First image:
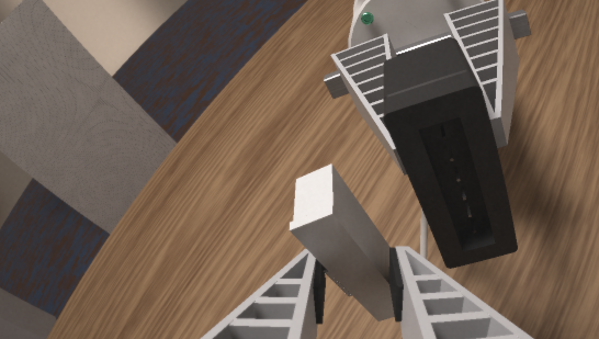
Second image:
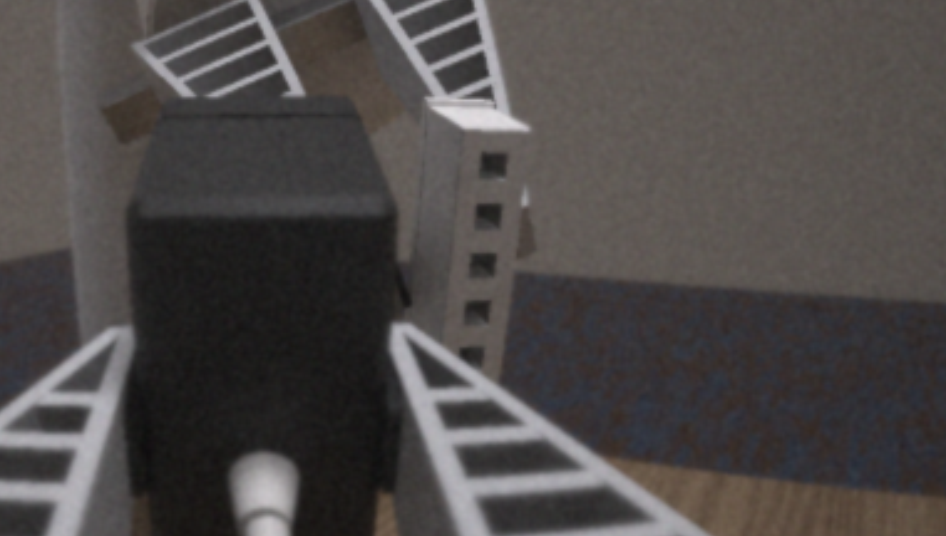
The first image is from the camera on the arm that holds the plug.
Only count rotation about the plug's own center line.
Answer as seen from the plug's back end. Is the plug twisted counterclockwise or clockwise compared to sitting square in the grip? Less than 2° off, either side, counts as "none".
counterclockwise

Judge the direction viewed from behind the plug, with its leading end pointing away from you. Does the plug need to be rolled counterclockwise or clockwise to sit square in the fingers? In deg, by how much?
clockwise, 25°

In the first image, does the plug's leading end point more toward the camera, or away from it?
away

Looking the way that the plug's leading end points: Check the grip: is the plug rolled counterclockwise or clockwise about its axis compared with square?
counterclockwise

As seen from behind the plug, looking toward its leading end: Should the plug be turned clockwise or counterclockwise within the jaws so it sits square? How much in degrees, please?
clockwise, 25°

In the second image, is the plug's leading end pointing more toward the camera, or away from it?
toward
